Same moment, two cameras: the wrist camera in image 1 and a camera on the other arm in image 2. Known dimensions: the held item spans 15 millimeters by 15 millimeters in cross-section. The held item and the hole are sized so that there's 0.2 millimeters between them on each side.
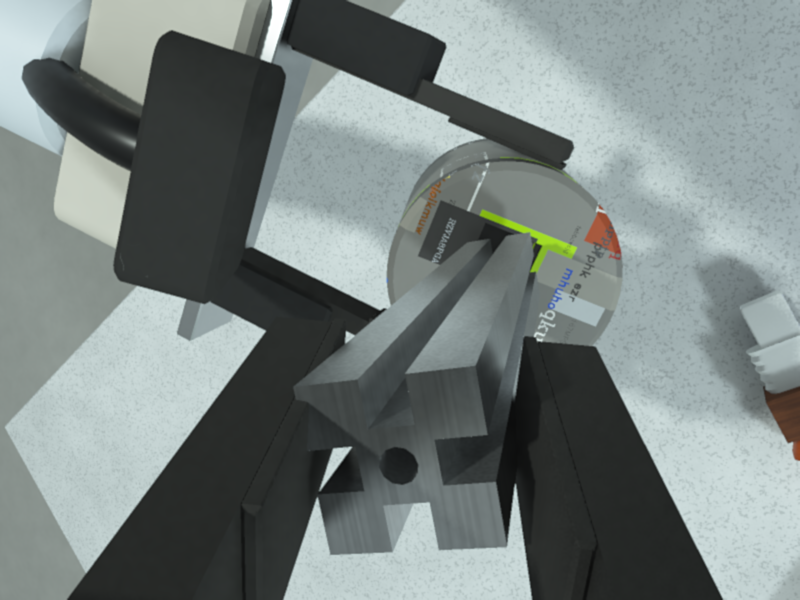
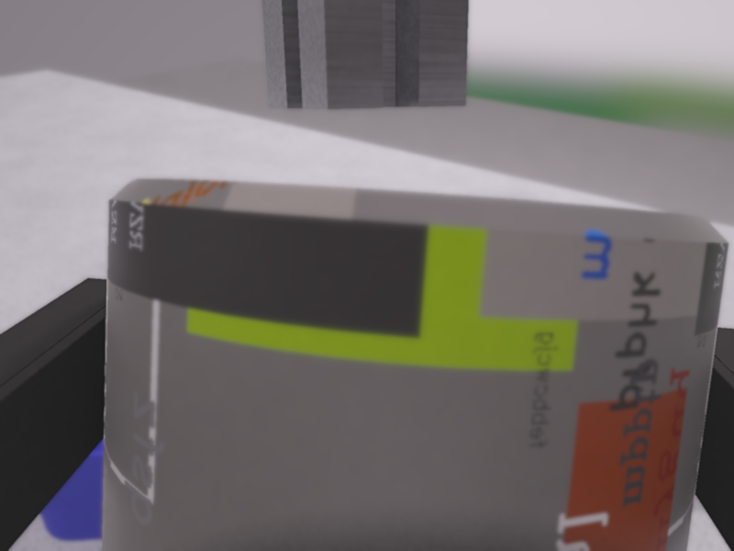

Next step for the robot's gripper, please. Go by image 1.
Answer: Tilt the held item's tail end 6 degrees right and 10 degrees away from the camera, pivoting on its leading end. Twist it 33 degrees clockwise, as seen from its tail end. Shift the held item 1.0 mm away from the camera. Then push it straight in.
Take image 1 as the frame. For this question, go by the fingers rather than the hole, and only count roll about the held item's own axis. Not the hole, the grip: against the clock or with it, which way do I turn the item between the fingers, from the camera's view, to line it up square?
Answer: with
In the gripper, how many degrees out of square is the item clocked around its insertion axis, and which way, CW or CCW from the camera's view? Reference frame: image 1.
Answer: 15° CCW
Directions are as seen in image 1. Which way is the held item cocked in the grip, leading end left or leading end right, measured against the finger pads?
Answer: Right
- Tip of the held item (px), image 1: (503, 268)
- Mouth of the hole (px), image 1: (501, 261)
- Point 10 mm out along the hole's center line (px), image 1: (504, 273)
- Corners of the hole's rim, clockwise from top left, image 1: (485, 222), (542, 245), (516, 299), (461, 277)
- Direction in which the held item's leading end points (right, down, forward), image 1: [0.22, -0.20, 0.95]
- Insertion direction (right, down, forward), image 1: [0.08, -0.33, 0.94]
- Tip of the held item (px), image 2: (362, 107)
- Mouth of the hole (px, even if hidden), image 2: (365, 197)
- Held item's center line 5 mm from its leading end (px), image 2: (361, 55)
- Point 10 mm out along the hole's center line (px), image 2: (371, 100)
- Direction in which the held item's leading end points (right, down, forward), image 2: [0.02, 0.96, 0.29]
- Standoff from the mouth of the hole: 9.1 mm
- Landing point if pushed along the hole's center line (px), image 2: (356, 196)
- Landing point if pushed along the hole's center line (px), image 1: (501, 258)
